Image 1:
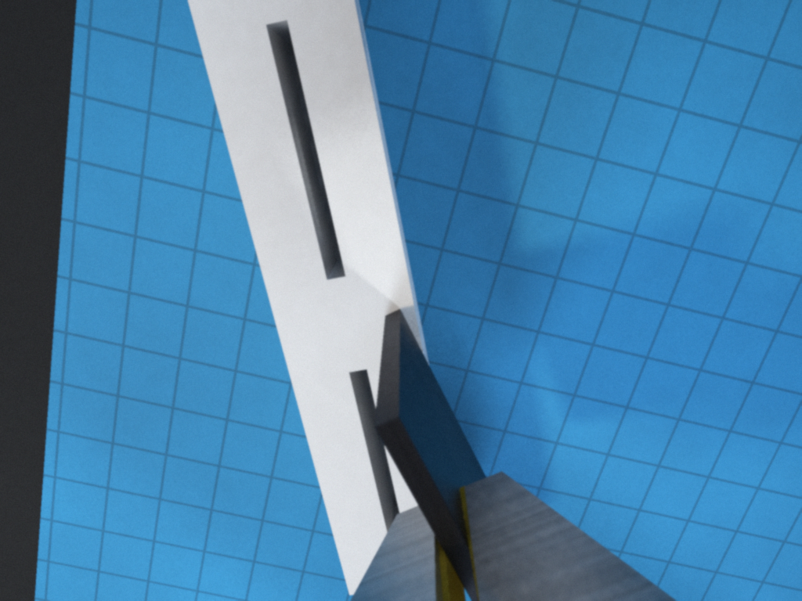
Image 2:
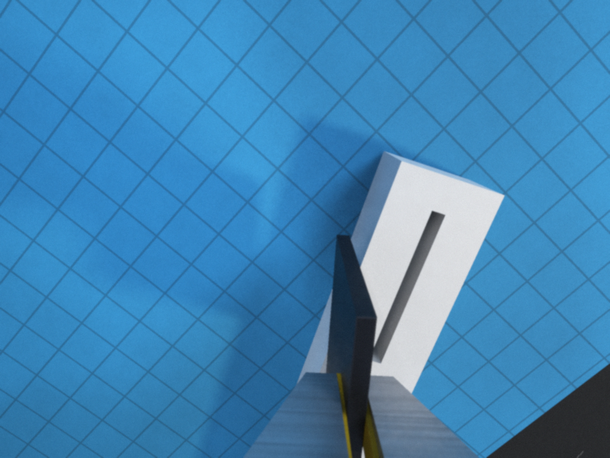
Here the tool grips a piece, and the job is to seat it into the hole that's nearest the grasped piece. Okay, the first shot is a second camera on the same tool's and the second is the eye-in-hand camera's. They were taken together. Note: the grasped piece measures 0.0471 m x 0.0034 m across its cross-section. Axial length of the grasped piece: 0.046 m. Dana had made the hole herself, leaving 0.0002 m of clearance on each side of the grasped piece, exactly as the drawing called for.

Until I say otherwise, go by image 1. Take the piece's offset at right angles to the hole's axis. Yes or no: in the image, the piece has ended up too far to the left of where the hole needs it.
No

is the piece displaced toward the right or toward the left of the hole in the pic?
toward the right

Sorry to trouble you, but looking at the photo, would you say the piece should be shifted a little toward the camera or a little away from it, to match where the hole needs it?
away

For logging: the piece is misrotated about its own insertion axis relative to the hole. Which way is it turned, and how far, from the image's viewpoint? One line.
counterclockwise 15.0 degrees

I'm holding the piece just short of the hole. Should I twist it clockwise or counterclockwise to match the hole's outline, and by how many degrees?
Clockwise, 15.0 degrees.

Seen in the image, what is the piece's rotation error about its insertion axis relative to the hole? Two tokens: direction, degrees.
anticlockwise 15.0
